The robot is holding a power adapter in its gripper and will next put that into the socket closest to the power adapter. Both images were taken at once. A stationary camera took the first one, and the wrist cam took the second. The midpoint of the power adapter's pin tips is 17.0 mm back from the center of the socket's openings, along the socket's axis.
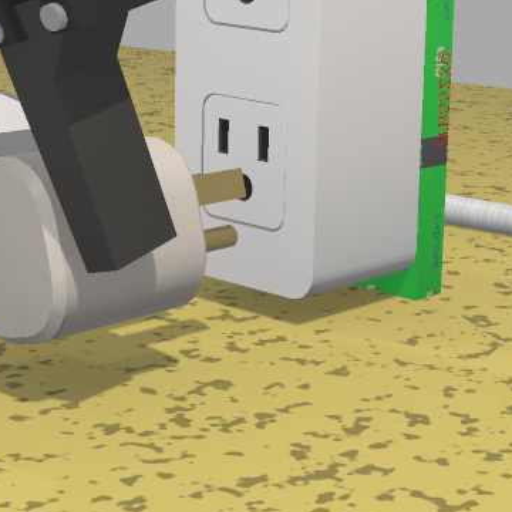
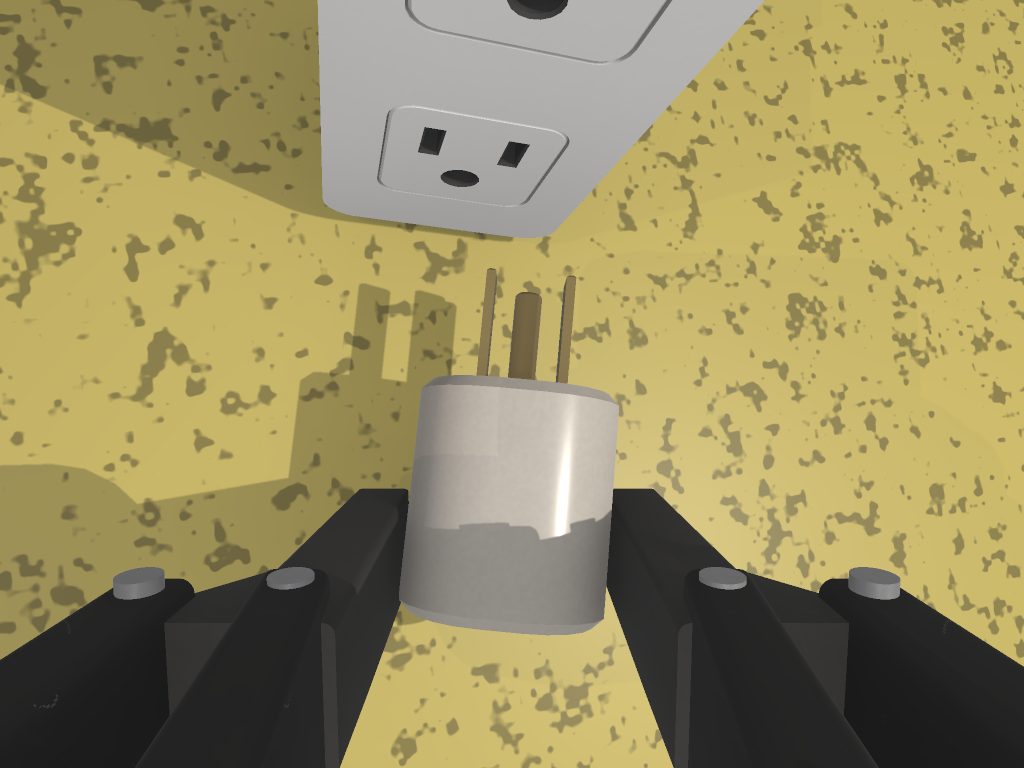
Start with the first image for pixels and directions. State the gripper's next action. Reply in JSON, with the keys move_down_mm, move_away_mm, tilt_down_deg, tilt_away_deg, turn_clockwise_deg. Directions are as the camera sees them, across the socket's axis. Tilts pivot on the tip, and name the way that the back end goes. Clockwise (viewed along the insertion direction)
{"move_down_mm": -9.6, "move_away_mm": 11.0, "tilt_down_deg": -1, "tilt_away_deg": -3, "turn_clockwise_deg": 14}

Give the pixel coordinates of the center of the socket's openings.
[242, 162]

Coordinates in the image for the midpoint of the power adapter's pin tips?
[227, 208]

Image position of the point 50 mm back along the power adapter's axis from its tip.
[19, 249]

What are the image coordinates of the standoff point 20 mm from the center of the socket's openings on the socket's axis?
[174, 172]

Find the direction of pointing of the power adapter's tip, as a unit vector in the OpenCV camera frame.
[0.58, -0.14, 0.80]

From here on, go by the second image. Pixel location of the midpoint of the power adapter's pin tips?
[530, 285]

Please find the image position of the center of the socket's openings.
[466, 163]

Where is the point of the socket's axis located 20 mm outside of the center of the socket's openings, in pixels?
[459, 283]

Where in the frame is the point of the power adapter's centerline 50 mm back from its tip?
[502, 586]

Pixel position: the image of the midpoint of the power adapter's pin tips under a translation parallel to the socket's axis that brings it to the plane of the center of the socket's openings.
[533, 190]

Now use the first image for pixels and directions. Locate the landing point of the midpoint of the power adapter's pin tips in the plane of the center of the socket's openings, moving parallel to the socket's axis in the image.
[284, 197]

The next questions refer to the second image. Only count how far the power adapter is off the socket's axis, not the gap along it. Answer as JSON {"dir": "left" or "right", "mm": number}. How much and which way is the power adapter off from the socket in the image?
{"dir": "right", "mm": 11.4}
